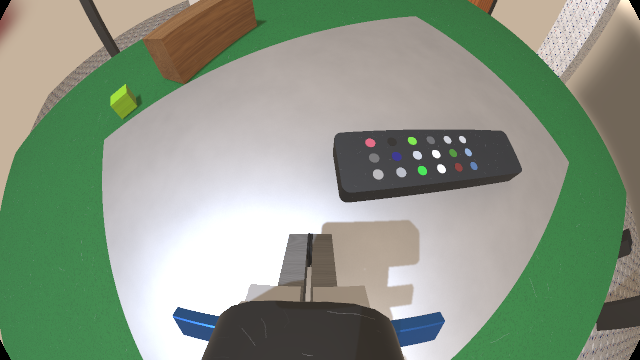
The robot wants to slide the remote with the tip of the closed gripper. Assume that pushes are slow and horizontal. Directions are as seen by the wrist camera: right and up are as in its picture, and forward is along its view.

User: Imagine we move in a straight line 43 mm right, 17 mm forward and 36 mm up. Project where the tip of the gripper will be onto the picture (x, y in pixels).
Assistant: [376, 182]

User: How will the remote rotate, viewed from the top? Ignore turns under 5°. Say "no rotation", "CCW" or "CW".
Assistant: CW

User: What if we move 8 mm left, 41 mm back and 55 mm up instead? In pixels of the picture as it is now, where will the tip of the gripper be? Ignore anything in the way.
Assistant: [286, 135]
